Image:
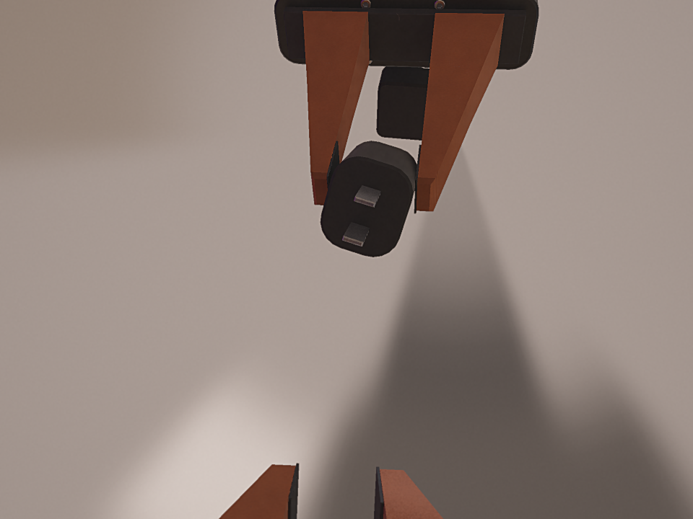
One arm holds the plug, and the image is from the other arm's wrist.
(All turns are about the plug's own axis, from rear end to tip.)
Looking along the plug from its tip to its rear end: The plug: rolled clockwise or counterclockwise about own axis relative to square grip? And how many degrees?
15° clockwise
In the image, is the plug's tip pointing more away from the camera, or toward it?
Toward
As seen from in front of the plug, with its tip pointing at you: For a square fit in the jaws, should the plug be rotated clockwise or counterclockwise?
Counterclockwise
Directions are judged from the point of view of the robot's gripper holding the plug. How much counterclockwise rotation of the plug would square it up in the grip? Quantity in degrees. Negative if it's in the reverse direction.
-15
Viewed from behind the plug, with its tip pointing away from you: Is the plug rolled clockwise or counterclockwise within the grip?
Counterclockwise
